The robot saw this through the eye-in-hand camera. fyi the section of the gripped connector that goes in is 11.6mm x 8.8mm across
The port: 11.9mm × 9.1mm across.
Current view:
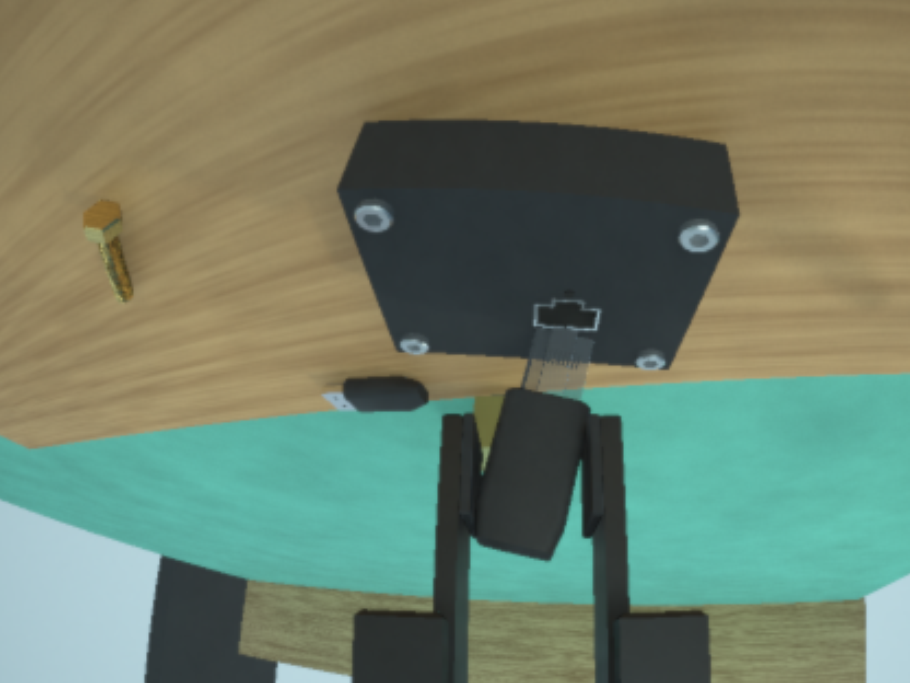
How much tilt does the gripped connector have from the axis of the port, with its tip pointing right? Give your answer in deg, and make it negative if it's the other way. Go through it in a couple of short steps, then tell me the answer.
Tip at [564, 341]
30 mm back along its center line: [530, 479]
If it were straight, that would be at [556, 482]
The difference has a component of 26.1 px left
At about 5.45 px/mm, that's 26.1 / 5.45 = 4.8 mm
Its tail end leans asin(4.8 / 30) = 9° that way, so its tip points right
Answer: 9
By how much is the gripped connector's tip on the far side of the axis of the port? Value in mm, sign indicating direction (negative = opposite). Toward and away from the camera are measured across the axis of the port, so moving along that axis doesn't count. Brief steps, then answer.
Tip at [564, 341], port at [566, 317]
Gap along the axis ≈ 3.4 mm
Pushed straight in, it lands at [565, 327]
Its miss has a component of 9.6 px farther from the camera
Scale that way ≈ 2.66 px/mm
Offset = 9.6 / 2.66 = 3.6 mm
Answer: 3.6
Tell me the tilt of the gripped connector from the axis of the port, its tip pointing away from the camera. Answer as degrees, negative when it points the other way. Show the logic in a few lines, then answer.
If it were straight, the gripped connector would be seen about 59° from end-on
It's seen about 60° from end-on
Its tail end leans 60 - 59 = 1° farther from the camera, so its tip points closer to the camera
Answer: -1
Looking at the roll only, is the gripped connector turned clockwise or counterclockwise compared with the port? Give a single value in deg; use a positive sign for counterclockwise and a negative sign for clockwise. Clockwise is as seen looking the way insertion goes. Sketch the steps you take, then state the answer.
Across its tip, its midline runs from [536, 335] to [592, 347]
Matched to the port, that would run from [536, 335] to [592, 347]
So it's rolled about 0°
Answer: 0
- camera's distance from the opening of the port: 11.7 cm
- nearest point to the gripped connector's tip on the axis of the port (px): [565, 331]
